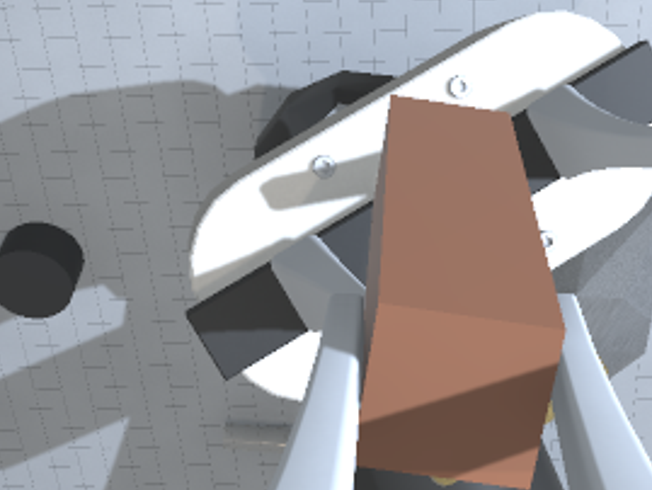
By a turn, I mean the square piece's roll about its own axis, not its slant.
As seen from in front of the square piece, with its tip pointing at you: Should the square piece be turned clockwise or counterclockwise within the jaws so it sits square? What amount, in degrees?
9 degrees clockwise
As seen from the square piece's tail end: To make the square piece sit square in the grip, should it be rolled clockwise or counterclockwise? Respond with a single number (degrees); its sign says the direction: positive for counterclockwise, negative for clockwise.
9
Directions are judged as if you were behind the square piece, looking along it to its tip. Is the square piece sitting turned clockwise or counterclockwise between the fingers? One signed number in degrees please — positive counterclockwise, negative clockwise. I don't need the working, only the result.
-9
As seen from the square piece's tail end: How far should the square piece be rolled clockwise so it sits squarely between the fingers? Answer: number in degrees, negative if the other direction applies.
-9
